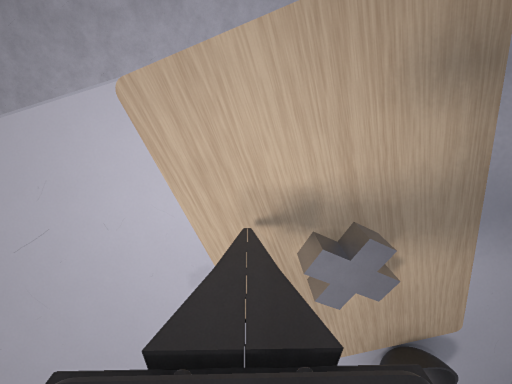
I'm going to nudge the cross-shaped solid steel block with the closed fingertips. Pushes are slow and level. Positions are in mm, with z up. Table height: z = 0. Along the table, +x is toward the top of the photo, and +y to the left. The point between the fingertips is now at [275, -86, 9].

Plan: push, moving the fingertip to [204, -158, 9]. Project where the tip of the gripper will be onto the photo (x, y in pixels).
[327, 294]

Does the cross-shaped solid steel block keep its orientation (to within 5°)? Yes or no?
No
